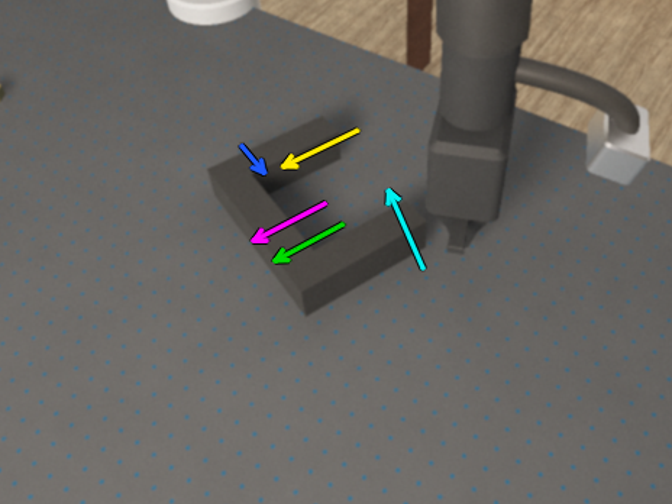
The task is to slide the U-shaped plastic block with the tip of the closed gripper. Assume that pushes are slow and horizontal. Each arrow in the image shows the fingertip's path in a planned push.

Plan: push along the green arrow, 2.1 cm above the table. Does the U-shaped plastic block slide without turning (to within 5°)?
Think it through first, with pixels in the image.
The push goes from [342, 224] to [275, 260].
In the image, it goes mostly left.
The center of mass is at [300, 214]. Projected to the push's height, it's at [299, 208].
The push's line passes below the center of mass.
Pushing left, below the center of mass, turns it clockwise.
Answer: No
